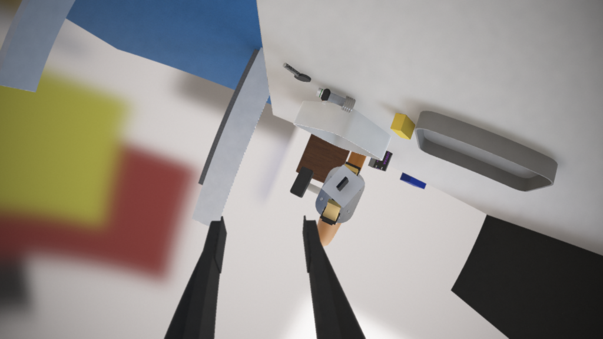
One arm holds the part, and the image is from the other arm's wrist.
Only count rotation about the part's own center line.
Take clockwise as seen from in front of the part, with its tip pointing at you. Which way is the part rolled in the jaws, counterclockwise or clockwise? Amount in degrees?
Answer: clockwise, 18°

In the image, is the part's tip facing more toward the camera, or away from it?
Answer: toward
